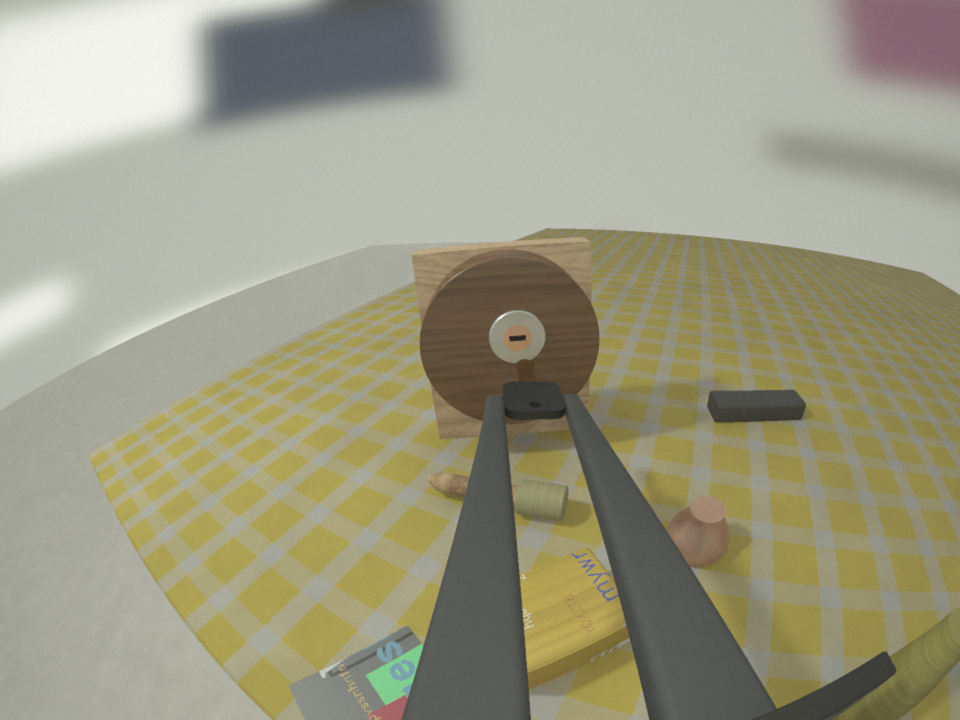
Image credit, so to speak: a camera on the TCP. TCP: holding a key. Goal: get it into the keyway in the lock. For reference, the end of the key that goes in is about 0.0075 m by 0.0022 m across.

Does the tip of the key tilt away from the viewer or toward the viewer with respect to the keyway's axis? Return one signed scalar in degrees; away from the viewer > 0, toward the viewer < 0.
0
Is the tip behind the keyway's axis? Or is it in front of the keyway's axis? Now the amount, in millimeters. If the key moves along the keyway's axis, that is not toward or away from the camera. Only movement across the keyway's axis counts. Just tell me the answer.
0 mm
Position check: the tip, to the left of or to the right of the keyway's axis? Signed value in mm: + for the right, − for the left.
1
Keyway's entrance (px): (517, 338)
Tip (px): (524, 361)
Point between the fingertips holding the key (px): (532, 400)
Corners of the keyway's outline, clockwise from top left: (509, 336), (525, 334), (526, 340), (509, 341)
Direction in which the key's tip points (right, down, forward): [0.00, -0.42, 0.91]
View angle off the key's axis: 26 degrees
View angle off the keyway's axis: 22 degrees
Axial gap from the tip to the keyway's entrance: 27 mm
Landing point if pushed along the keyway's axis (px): (519, 337)
